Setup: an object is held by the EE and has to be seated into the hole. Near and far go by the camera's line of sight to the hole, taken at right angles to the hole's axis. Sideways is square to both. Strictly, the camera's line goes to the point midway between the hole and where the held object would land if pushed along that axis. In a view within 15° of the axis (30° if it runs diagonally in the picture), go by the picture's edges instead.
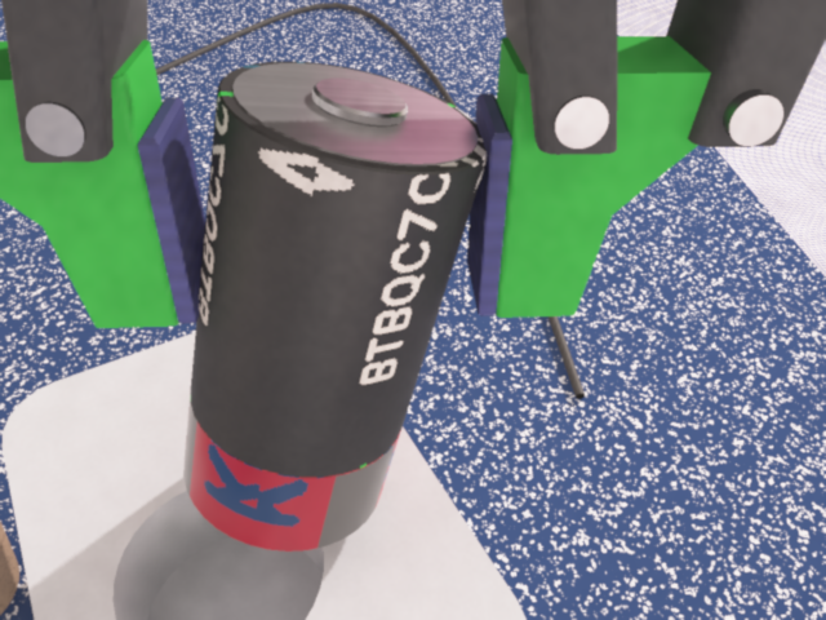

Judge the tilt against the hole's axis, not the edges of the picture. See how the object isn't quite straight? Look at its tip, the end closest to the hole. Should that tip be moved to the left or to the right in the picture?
Right
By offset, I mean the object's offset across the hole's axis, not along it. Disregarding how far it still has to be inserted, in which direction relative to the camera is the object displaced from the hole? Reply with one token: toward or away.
away
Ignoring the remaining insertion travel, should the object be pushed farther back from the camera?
No.
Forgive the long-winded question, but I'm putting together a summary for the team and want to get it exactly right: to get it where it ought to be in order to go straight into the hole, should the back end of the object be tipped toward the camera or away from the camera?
Toward
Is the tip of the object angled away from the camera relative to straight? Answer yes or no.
no
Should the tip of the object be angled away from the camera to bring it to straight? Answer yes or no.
yes
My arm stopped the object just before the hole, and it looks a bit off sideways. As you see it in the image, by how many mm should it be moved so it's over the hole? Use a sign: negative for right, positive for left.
+11.1 mm
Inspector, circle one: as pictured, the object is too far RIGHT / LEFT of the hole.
Right
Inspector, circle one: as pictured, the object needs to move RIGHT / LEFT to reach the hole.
Left
